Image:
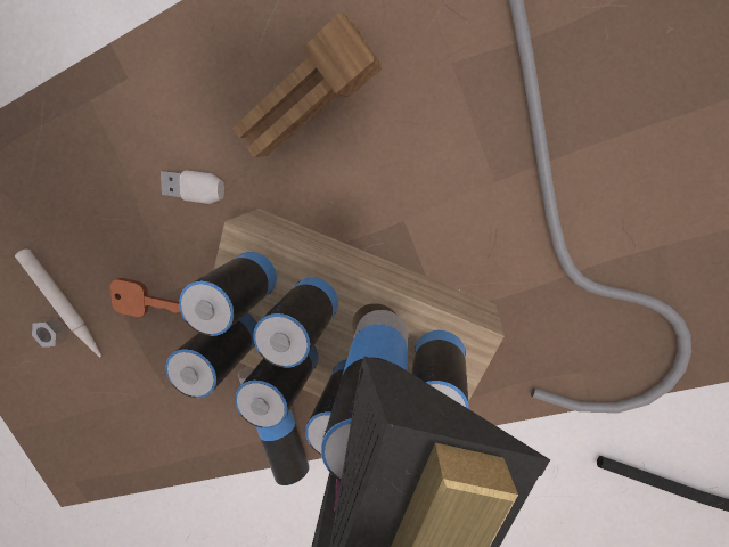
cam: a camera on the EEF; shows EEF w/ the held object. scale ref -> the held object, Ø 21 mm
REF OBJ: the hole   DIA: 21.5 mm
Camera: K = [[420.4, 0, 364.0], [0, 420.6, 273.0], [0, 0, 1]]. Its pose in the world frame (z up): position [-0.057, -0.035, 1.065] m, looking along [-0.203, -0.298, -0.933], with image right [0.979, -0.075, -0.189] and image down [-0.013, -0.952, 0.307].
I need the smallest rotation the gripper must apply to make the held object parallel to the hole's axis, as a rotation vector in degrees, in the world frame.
[1, -5, 0]
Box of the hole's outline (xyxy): [352, 303, 401, 348]
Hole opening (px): (376, 326)
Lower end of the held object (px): (382, 333)
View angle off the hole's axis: 26.9°
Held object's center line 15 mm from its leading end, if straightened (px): (375, 351)
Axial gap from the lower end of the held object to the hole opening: 10.6 mm
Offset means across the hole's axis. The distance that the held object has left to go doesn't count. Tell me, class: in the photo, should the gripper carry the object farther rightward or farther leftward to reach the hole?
It should carry it farther leftward.
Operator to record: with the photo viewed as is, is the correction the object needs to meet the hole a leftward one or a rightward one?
Leftward
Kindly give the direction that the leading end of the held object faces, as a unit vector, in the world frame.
[-0.08, -0.01, -1.00]
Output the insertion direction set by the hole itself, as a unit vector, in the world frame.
[0.00, 0.00, -1.00]
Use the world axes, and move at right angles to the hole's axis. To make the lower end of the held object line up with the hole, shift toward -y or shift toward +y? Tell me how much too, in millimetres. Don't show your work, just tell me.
1.9 mm -y
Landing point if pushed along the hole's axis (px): (385, 322)
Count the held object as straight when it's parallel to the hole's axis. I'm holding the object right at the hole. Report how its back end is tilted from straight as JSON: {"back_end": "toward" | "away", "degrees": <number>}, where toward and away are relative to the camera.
{"back_end": "toward", "degrees": 2.5}
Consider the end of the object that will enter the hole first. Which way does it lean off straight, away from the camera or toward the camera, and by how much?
Away from the camera, 2.5°
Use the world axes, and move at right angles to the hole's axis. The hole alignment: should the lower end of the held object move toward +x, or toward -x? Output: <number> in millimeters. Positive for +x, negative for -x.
-4.1
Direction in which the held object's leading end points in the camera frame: [0.11, -0.29, 0.95]
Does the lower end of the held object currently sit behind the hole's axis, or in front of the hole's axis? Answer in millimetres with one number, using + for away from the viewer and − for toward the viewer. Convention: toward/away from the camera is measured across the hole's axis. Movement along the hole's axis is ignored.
-3.3
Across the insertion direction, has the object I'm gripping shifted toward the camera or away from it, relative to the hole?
It has shifted toward the camera.
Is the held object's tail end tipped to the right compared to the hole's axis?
Yes
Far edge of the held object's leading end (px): (374, 355)
